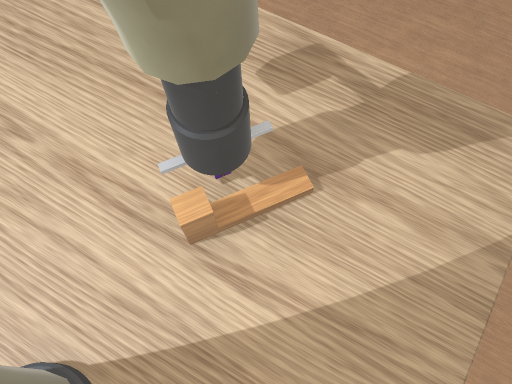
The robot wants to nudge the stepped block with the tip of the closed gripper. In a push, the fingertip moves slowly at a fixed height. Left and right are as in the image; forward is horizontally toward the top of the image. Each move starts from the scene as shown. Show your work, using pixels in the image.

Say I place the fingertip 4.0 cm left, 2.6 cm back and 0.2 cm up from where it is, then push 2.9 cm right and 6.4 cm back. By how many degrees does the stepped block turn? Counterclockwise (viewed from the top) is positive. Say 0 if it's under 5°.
Center of mass: (225, 208)
Path: (176, 195) to (204, 263)
Looking along the push, its line passes 3.5 cm right of the center of mass.
Pushing on the right turns it counterclockwise.
Answer: 48

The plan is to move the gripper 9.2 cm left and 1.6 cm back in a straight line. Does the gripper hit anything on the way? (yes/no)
Path of the gripper's tip: (221, 171) to (122, 187)
Height above the table: 0.9 cm to 0.9 cm
Nothing is in the way.
Answer: no

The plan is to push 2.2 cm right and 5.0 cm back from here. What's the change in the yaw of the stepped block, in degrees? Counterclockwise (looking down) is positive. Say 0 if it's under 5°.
Center of mass: (225, 208)
Path: (221, 171) to (244, 220)
Looking along the push, its line passes 1.2 cm left of the center of mass.
Pushing on the left turns it clockwise.
Answer: -37

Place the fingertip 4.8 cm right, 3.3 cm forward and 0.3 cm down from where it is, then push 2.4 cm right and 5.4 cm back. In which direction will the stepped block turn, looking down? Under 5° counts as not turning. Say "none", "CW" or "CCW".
Center of mass: (225, 208)
Path: (272, 141) to (299, 192)
Looking along the push, its line passes 7.0 cm left of the center of mass.
Pushing on the left turns it clockwise.
Answer: CW

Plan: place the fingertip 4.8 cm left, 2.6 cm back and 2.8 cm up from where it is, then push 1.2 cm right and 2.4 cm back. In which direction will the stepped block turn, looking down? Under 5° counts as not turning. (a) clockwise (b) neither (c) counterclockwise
Center of mass: (225, 208)
Path: (161, 183) to (173, 209)
Looking along the push, its line passes 4.1 cm right of the center of mass.
Pushing on the right turns it counterclockwise.
Answer: c

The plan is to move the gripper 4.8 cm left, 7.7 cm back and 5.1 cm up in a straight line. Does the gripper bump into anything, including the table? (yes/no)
Path of the gripper's tip: (221, 171) to (150, 231)
Height above the table: 0.9 cm to 6.1 cm
After 4.2 cm, a finger hits the stepped block at (181, 194).
Answer: yes
